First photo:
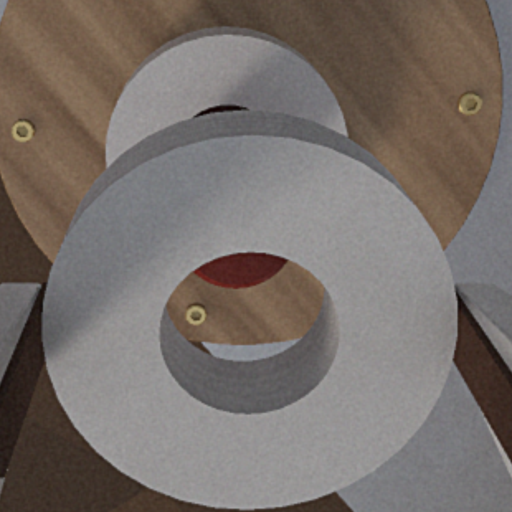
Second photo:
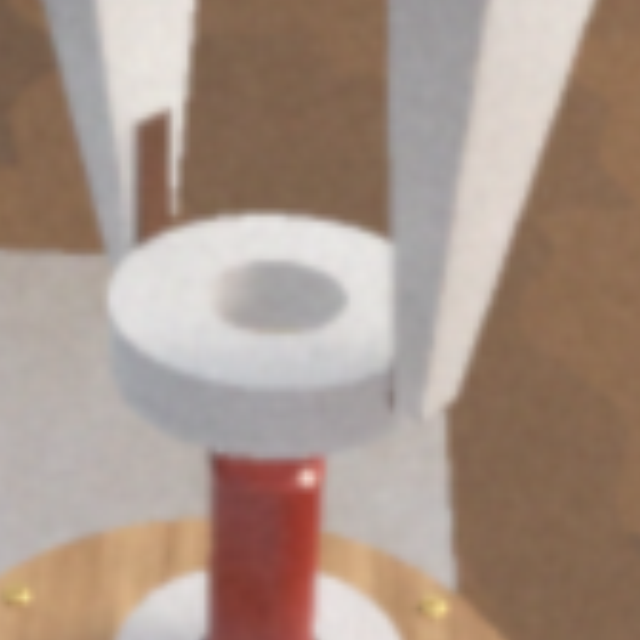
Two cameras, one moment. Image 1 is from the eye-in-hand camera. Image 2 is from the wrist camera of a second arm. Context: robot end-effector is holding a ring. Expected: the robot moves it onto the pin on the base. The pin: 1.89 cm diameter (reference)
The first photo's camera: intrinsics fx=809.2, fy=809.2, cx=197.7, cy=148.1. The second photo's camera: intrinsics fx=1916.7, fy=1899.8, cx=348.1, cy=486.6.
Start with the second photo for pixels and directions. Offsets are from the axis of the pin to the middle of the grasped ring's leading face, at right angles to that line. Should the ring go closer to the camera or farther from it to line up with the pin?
Closer

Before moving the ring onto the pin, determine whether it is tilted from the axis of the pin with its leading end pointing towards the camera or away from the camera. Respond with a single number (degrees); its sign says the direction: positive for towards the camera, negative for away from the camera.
0
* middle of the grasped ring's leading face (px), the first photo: (243, 289)
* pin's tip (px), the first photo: (236, 237)
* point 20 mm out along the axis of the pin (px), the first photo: (243, 295)
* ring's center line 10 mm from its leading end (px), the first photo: (248, 325)
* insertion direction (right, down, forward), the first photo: [0.00, -0.28, 0.96]
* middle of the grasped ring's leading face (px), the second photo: (273, 365)
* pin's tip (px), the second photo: (267, 452)
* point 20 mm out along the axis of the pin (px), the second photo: (271, 348)
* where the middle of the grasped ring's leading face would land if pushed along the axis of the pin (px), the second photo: (270, 449)
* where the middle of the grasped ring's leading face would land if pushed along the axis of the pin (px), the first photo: (238, 243)
